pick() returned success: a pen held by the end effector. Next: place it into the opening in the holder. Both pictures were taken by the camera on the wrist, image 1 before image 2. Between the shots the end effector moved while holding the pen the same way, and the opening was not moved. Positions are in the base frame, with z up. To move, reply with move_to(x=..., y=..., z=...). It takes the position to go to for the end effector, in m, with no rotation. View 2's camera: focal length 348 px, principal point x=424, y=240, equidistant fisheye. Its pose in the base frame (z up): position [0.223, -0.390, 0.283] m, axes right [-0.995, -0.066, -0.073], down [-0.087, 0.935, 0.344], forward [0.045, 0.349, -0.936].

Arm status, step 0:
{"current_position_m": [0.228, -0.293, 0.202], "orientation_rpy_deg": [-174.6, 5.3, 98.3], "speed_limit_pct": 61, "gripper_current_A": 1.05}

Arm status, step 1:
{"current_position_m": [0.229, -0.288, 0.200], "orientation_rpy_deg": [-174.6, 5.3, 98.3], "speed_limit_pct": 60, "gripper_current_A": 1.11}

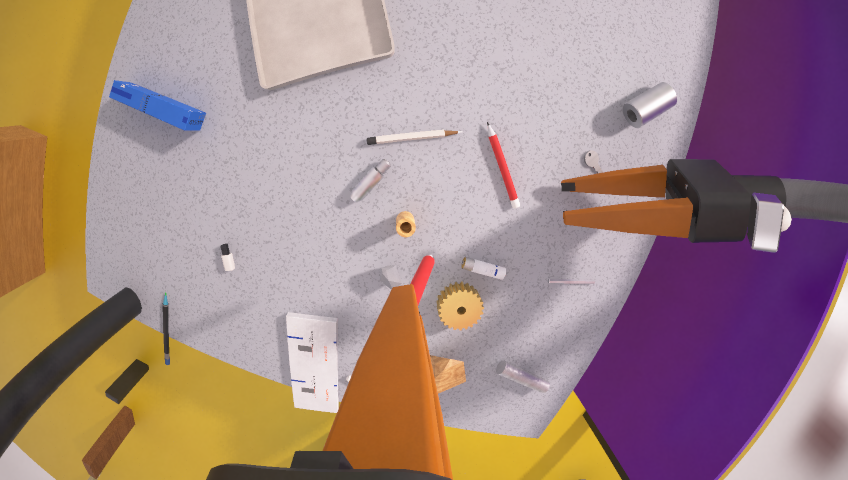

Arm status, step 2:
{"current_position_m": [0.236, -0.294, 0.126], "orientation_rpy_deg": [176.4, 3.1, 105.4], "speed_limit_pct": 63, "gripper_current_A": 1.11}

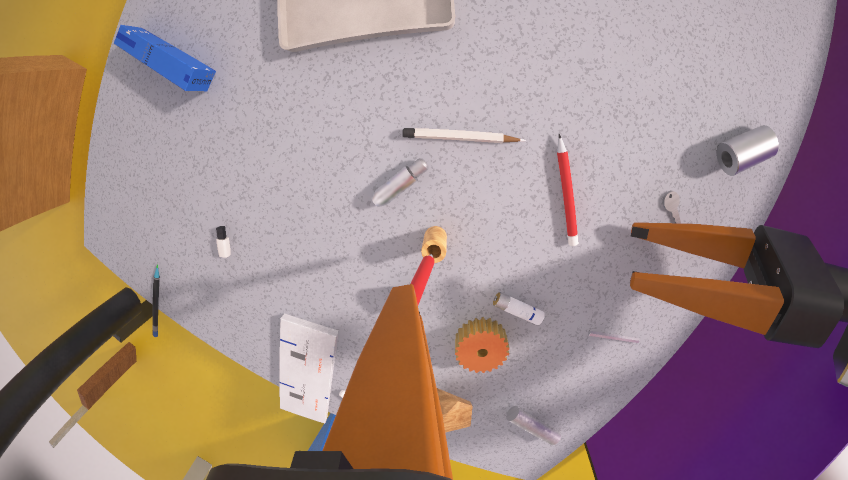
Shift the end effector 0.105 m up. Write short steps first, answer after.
Now at [0.236, -0.294, 0.126]
Move by [0.000, 0.000, 0.105]
x: 0.236 + 0.000 = 0.236
y: -0.294 + 0.000 = -0.294
z: 0.126 + 0.105 = 0.231
So: move_to(x=0.236, y=-0.294, z=0.231)
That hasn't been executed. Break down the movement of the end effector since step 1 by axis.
[0.007, -0.006, -0.074]
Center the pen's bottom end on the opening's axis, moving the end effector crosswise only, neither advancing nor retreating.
move_to(x=0.235, y=-0.293, z=0.126)
